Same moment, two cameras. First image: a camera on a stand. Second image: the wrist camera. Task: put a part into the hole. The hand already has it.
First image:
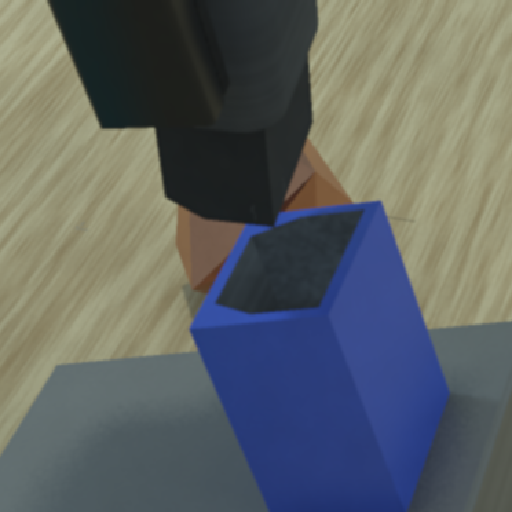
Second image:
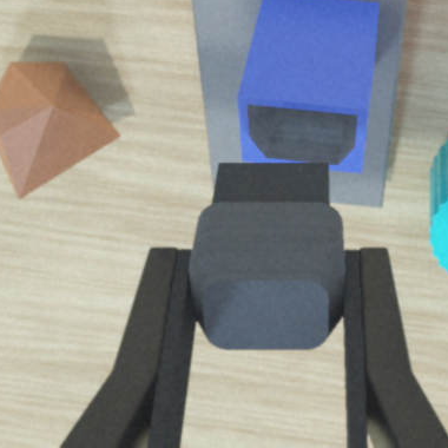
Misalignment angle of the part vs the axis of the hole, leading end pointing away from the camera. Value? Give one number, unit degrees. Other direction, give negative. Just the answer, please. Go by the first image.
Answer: +14

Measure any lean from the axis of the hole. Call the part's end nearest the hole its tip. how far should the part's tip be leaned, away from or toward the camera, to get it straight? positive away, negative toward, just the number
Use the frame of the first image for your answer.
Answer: -14°

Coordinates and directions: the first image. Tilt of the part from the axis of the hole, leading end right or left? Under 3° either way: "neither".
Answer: Left

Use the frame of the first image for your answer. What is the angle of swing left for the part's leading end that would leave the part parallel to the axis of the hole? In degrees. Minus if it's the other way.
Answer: -12

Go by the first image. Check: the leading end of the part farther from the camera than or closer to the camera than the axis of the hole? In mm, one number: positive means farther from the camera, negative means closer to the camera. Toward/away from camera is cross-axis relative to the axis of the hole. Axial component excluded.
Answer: +4.6

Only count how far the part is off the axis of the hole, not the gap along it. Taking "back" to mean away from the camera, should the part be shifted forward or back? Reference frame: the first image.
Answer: forward
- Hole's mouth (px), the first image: [287, 262]
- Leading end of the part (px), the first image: [237, 168]
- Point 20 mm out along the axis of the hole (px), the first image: [229, 116]
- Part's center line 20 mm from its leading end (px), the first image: [221, 25]
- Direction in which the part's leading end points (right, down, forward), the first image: [0.03, 0.71, 0.70]
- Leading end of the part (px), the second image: [274, 194]
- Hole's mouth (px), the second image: [301, 136]
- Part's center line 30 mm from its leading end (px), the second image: [266, 305]
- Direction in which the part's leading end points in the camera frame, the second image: [-0.01, -0.53, 0.85]
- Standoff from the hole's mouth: 11.5 mm
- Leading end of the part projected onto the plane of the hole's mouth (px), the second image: [283, 146]
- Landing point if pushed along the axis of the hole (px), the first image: [270, 249]
